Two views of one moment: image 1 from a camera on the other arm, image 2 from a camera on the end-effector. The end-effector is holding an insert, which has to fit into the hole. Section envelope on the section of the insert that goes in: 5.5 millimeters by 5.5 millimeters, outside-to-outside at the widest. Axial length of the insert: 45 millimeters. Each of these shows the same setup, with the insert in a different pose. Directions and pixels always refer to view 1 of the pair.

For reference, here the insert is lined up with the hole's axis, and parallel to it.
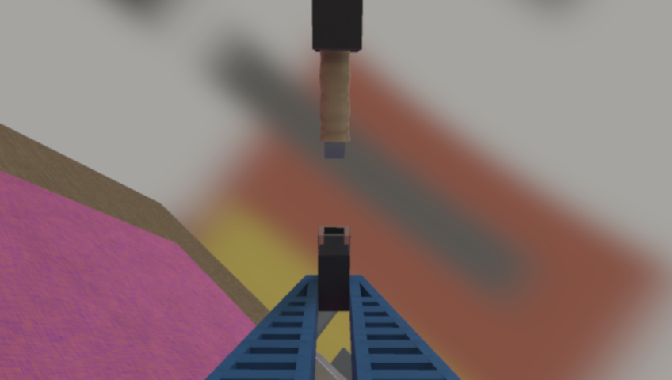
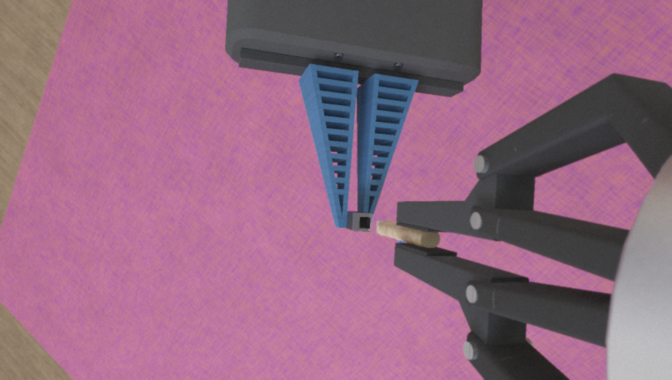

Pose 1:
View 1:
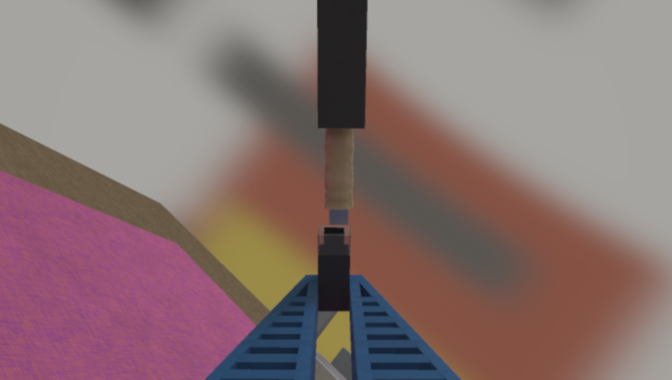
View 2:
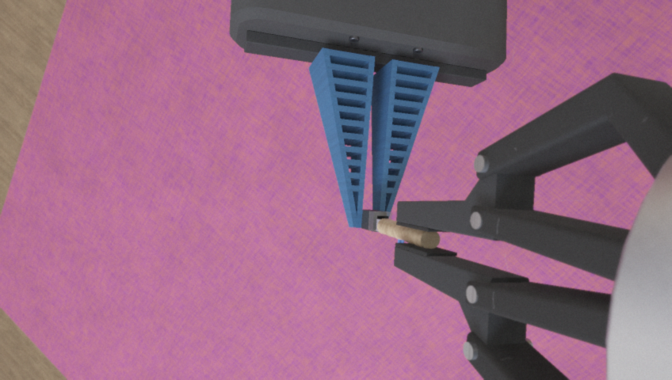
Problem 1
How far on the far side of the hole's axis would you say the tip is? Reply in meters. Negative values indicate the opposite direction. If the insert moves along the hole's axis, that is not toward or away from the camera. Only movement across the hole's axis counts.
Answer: 0.0013

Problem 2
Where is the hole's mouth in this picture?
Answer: (334, 230)

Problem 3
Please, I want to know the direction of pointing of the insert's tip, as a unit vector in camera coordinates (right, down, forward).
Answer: [-0.01, 0.98, 0.20]

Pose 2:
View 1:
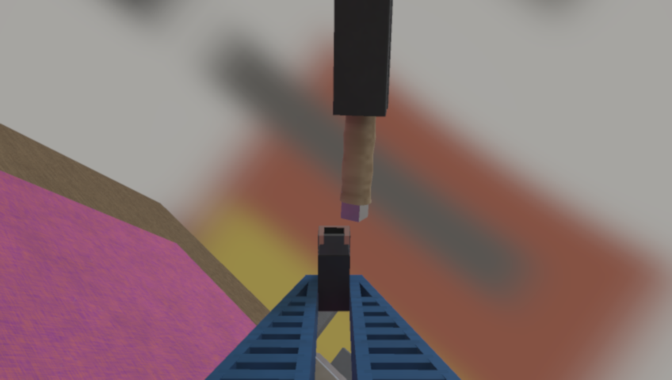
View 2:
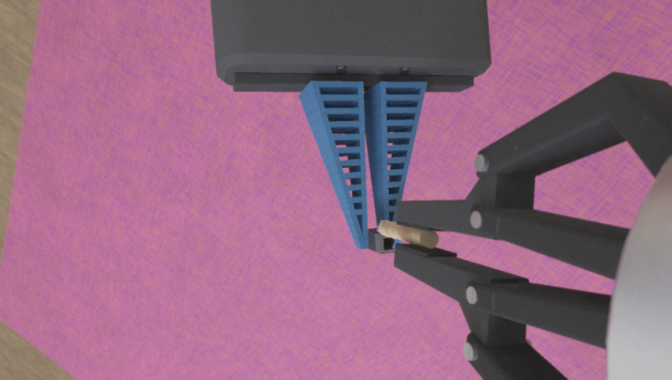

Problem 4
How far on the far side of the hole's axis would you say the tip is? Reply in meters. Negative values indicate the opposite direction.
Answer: -0.0093

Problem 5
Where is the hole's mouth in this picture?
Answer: (334, 230)

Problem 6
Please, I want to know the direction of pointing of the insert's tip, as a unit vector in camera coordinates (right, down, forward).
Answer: [-0.05, 0.96, 0.26]

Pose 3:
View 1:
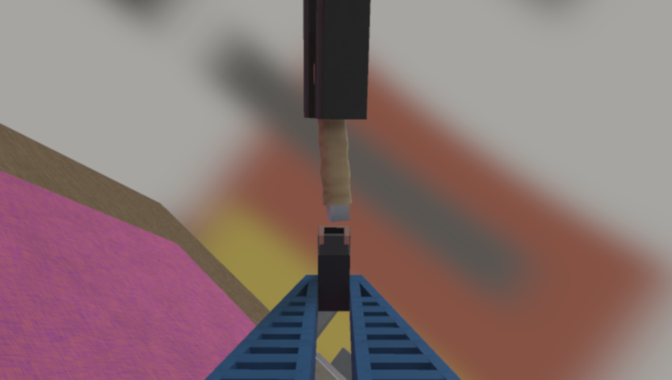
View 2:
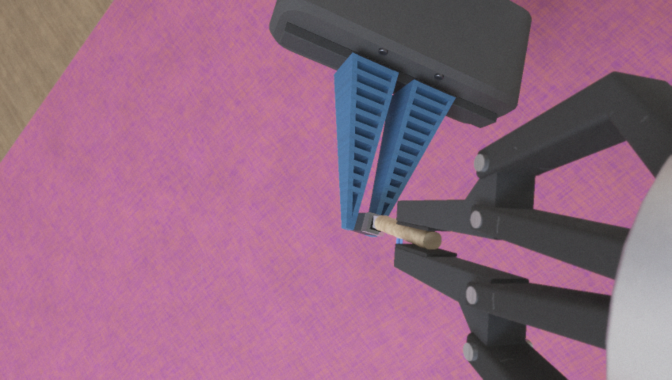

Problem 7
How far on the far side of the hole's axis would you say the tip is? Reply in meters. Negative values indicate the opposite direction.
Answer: -0.0012

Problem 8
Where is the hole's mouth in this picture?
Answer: (334, 230)

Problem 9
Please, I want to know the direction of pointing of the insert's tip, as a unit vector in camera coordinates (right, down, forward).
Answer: [0.07, 0.99, 0.10]

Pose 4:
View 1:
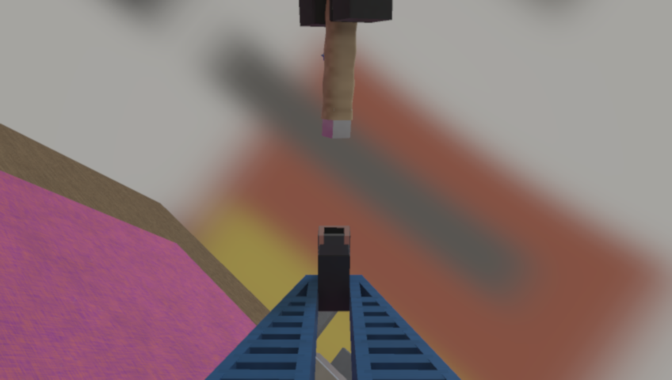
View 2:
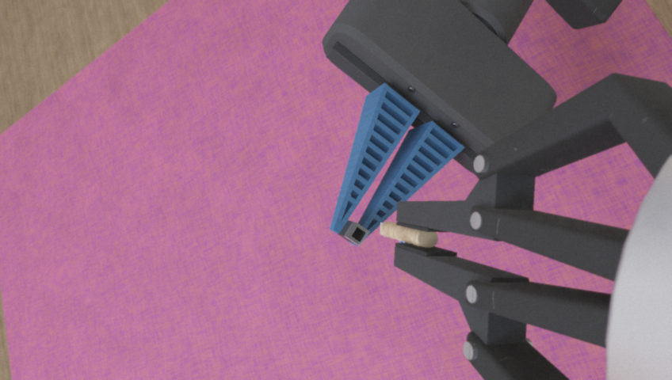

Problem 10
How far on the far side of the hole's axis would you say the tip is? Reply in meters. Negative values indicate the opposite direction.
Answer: -0.0068

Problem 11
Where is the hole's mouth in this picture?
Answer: (334, 230)

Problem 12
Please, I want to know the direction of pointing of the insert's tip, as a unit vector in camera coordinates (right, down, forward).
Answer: [-0.05, 0.98, 0.22]
